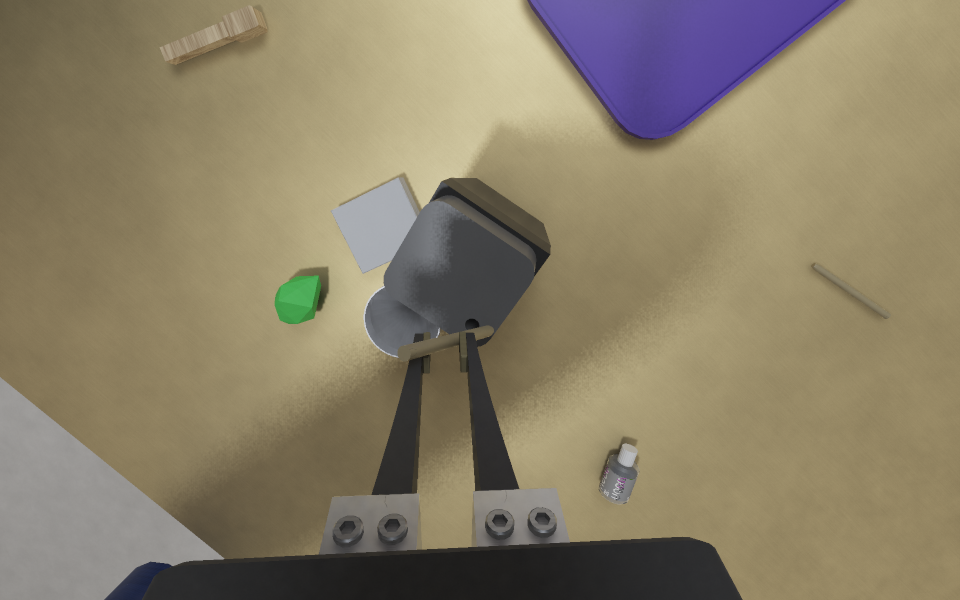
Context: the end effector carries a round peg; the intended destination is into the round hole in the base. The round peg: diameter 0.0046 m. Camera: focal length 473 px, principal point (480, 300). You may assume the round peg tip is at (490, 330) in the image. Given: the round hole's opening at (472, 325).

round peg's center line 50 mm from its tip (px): (425, 347)
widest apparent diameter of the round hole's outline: 14 px
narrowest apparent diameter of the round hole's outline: 13 px
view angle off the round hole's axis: 24 degrees
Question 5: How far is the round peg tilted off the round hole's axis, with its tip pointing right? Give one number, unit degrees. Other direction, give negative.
21
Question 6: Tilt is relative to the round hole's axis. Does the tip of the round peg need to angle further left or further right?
Further left
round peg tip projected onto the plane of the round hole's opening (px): (490, 329)
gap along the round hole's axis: 1.2 mm
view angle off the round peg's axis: 25 degrees
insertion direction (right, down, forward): [0.15, -0.32, 0.94]
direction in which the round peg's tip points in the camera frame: [0.42, -0.05, 0.90]
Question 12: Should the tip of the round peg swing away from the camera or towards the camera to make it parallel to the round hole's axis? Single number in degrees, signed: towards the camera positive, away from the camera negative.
8
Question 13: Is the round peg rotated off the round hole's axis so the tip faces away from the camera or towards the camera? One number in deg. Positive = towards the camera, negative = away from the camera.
-8
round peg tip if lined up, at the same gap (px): (471, 326)
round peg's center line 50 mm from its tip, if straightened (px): (469, 392)
